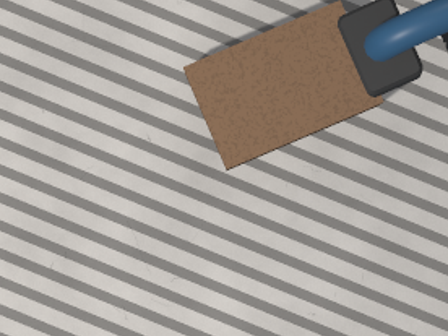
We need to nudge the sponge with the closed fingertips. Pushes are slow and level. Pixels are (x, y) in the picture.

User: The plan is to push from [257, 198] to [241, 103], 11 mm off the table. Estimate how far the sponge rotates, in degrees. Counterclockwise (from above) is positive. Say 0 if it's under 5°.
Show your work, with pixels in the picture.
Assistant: In the picture, it goes mostly up.
The center of mass is at [282, 87].
The push's line passes left of the center of mass.
Pushing up, left of the center of mass, turns it clockwise.
Answer: -29
